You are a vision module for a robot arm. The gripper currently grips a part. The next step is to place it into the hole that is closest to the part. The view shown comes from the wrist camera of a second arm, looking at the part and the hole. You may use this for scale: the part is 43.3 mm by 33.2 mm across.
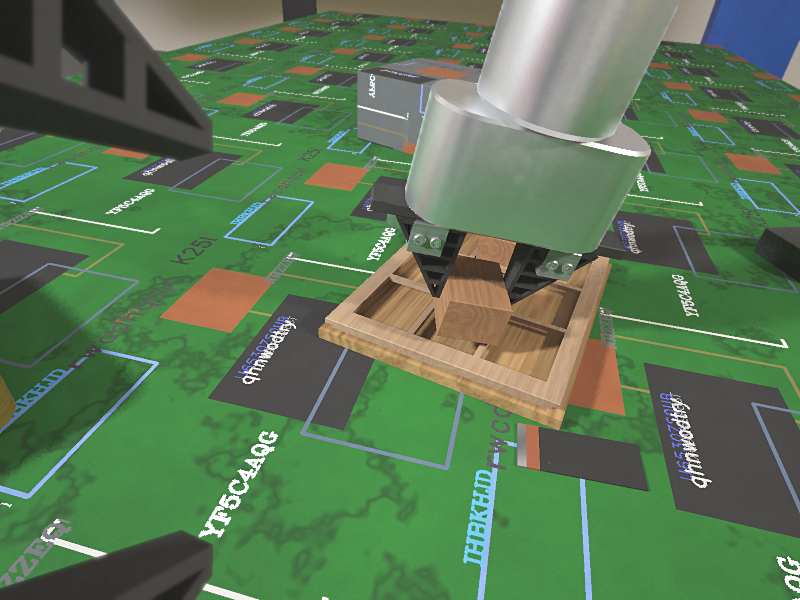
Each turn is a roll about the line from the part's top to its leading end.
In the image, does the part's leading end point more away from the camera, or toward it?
Away
